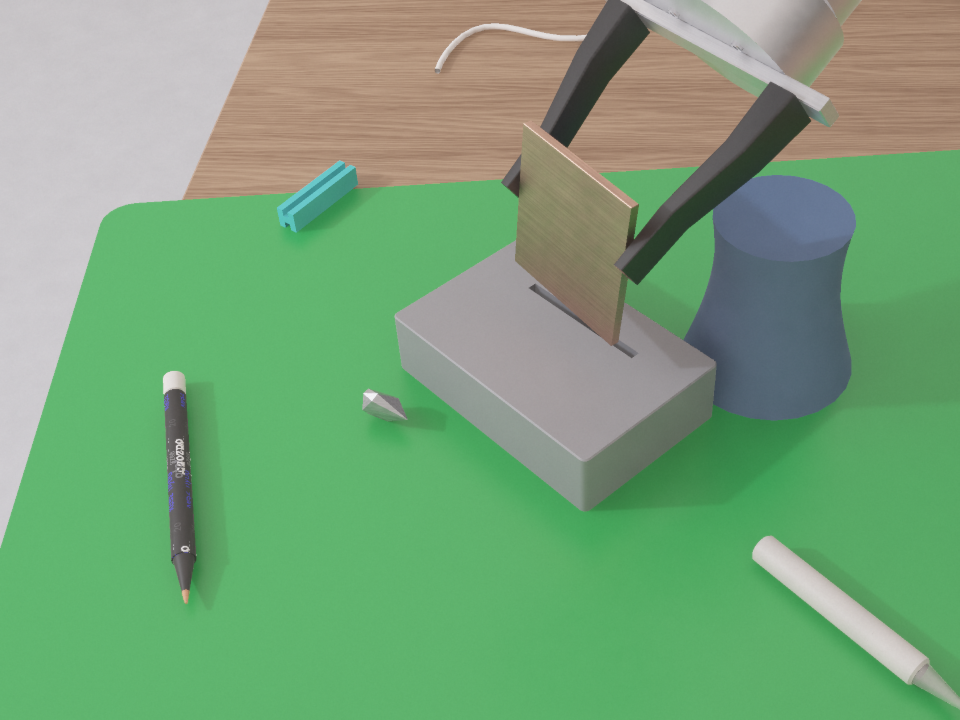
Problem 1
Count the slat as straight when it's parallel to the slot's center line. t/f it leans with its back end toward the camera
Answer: true

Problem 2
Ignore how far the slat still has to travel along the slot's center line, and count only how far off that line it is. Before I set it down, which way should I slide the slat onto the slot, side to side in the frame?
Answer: Right

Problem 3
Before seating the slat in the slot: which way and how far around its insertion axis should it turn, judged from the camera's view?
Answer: counterclockwise 4.2°

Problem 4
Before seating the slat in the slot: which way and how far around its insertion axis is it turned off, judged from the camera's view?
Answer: clockwise 4.2°

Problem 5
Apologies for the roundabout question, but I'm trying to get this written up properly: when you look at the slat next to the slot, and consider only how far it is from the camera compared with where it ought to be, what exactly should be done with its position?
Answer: Move it farther from the camera

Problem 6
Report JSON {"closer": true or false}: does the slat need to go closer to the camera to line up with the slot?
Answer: {"closer": false}

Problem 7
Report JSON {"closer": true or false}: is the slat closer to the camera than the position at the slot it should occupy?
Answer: {"closer": true}

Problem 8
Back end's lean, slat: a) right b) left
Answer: a

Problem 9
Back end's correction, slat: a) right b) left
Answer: b
